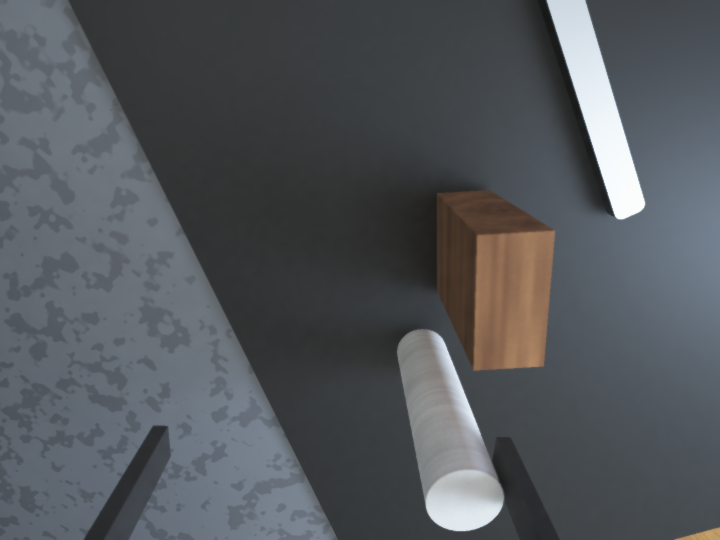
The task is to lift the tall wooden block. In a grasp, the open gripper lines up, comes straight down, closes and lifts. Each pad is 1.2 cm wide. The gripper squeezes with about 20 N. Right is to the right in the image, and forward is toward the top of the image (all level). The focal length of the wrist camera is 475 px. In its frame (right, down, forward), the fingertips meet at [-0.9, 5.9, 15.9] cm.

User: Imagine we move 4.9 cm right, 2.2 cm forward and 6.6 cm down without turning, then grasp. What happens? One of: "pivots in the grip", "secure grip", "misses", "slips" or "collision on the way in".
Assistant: secure grip

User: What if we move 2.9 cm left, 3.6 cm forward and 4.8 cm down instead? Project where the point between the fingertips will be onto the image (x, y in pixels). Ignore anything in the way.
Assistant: [265, 293]

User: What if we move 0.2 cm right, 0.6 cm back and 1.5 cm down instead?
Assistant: [339, 431]

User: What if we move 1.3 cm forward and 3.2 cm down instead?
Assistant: [335, 363]

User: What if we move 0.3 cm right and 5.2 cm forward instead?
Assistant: [342, 301]
